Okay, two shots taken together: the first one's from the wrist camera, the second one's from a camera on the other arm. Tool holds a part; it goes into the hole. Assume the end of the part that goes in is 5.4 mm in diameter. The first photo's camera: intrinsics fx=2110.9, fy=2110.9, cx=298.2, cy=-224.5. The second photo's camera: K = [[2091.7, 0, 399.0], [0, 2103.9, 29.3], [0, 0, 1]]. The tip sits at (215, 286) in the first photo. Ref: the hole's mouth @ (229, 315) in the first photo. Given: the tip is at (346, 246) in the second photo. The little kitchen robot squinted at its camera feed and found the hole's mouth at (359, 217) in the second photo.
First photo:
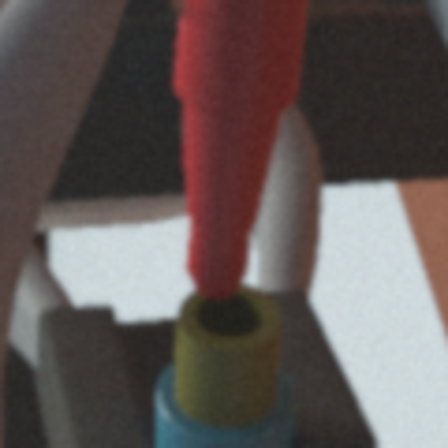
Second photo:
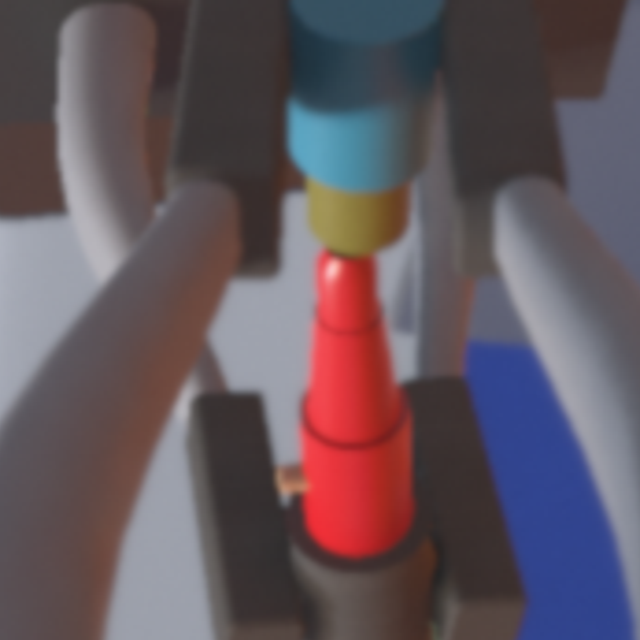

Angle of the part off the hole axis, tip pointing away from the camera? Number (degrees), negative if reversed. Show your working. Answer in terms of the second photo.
Tip at (346, 246)
50 mm back along its center line: (364, 617)
If it were straight, that would be at (333, 604)
The difference has a component of 13.2 px nearer to the camera
At about 8.55 px/mm, that's 13.2 / 8.55 = 1.5 mm
Its rear end leans asin(1.5 / 50) = 2° that way, so its tip points further from the camera
So: 2
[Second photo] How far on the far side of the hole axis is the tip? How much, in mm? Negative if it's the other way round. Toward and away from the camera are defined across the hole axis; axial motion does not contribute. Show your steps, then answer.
Tip at (346, 246), hole at (359, 217)
Gap along the axis ≈ 1.8 mm
Pushed straight in, it lands at (346, 231)
Its miss has a component of 14.0 px nearer to the camera
Scale that way ≈ 8.37 px/mm
Offset = 14.0 / 8.37 = 1.7 mm
So: -1.7
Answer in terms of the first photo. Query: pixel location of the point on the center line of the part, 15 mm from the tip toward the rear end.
(230, 136)
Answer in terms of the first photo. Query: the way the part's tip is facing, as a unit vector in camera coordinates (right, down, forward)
[-0.10, 0.92, 0.39]
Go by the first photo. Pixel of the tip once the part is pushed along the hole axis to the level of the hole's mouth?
(214, 303)
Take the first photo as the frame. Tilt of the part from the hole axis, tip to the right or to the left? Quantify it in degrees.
3° left
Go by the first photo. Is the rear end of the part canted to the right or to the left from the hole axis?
Right
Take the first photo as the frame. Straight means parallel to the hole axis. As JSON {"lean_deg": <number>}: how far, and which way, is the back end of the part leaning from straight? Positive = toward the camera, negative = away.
{"lean_deg": -3}
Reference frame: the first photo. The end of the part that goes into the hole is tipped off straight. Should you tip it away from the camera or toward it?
away
